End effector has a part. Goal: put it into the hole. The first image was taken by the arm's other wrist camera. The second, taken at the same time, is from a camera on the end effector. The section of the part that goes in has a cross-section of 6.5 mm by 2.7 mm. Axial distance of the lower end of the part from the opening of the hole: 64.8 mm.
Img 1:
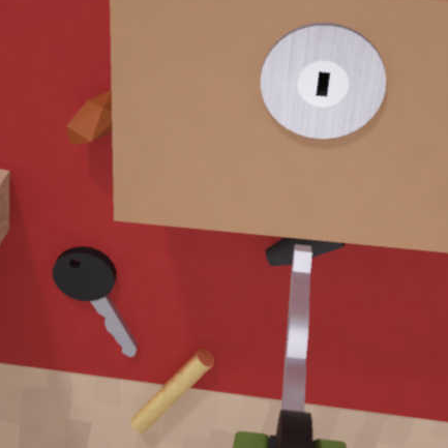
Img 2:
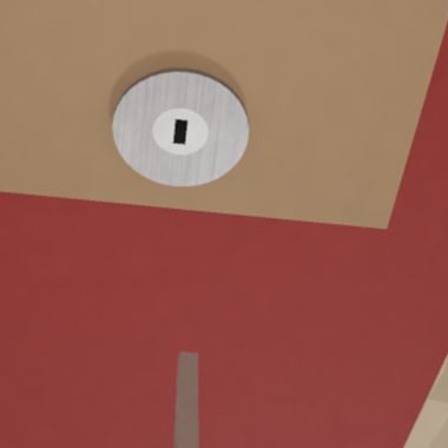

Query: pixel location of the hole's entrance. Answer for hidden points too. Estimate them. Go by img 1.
(323, 84)
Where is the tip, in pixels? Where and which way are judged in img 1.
(302, 249)
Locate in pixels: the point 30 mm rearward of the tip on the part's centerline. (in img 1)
(291, 420)
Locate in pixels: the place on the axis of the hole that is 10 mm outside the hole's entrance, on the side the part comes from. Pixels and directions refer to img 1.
(323, 102)
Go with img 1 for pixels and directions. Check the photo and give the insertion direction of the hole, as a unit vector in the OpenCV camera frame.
[0.03, -0.46, 0.89]
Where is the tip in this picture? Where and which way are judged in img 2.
(187, 357)
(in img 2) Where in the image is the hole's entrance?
(180, 131)
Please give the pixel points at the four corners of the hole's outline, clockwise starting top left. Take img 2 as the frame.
(175, 118), (188, 119), (185, 144), (172, 143)
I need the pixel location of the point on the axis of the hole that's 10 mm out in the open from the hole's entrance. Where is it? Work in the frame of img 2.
(178, 157)
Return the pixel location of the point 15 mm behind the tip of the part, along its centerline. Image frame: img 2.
(186, 425)
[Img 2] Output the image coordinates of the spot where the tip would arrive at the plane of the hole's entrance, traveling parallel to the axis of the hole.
(199, 134)
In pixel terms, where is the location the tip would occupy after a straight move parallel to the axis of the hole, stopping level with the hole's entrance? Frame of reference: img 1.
(305, 82)
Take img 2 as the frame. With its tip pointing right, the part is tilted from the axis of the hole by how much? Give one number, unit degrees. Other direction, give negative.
-1
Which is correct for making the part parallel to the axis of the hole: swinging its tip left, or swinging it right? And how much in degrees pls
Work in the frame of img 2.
right, 1 degree
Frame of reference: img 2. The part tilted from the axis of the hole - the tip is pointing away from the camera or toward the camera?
away
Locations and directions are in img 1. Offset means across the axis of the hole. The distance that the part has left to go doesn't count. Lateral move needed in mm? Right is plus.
4.2 mm
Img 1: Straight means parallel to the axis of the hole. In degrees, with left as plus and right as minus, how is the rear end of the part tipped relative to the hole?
+2°
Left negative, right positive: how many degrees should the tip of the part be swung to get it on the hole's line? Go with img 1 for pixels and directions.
-2°
